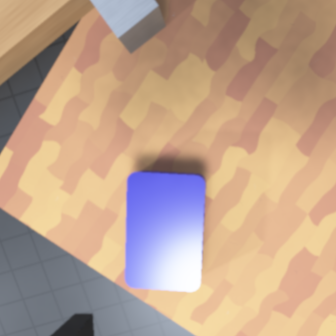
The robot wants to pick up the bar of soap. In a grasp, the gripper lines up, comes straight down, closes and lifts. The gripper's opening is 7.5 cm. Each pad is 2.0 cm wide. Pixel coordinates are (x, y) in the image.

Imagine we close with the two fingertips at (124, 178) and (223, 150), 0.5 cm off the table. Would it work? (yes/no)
no
